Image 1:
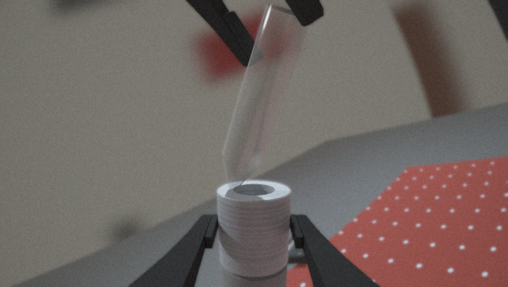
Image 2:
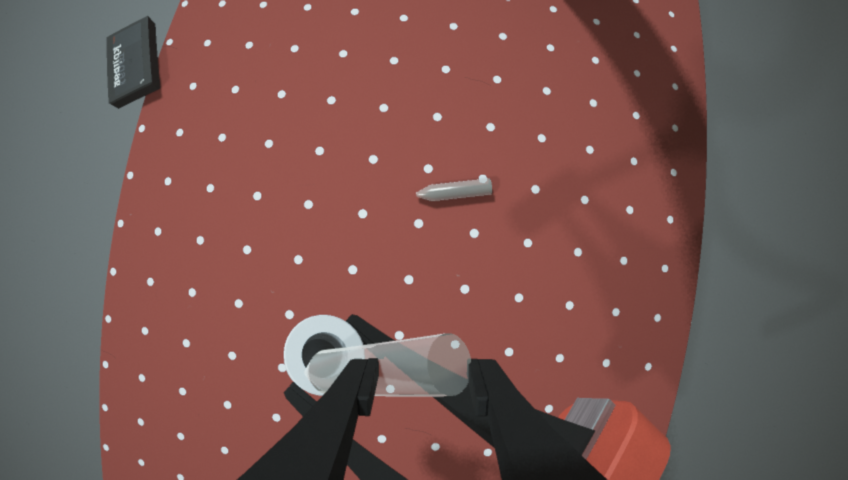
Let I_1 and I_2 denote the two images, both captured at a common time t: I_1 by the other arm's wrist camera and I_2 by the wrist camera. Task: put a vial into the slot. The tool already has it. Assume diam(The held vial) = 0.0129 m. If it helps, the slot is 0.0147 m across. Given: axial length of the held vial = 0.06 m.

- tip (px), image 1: (232, 186)
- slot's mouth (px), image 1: (254, 189)
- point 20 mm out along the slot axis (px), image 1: (254, 131)
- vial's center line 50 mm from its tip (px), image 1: (278, 43)
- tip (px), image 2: (309, 372)
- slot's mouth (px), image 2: (324, 355)
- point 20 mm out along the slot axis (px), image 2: (331, 351)
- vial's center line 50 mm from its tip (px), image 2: (418, 367)
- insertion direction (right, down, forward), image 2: [-0.31, 0.30, 0.90]
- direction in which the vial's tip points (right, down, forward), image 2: [-0.68, 0.26, 0.69]
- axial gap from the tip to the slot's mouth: 0.8 mm
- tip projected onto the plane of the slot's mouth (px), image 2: (309, 372)
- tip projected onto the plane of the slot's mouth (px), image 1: (232, 189)
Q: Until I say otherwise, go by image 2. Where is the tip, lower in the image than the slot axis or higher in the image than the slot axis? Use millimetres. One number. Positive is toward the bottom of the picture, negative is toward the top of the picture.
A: +5.8
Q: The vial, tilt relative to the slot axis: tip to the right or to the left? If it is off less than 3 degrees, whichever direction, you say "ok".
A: left
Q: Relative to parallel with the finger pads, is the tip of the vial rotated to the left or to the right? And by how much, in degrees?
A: left, 42.7 degrees
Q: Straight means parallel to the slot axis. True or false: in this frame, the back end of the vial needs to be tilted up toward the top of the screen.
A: False
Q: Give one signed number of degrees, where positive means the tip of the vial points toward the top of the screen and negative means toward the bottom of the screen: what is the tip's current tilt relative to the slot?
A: -1.8
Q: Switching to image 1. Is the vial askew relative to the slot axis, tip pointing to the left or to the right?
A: left
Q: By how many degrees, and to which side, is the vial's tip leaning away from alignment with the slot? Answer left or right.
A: 15.9 degrees, left
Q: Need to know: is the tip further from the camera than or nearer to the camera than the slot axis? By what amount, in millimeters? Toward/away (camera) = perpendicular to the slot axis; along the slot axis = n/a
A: further, 0.5 mm
